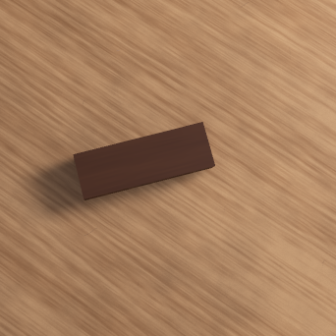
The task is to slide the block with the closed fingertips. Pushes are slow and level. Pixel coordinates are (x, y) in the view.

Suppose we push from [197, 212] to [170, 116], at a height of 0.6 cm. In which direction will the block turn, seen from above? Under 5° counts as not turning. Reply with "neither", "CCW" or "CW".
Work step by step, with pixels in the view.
In the view, it goes mostly up.
The center of mass is at [143, 161].
The push's line passes right of the center of mass.
Pushing up, right of the center of mass, turns it counterclockwise.
Answer: CCW
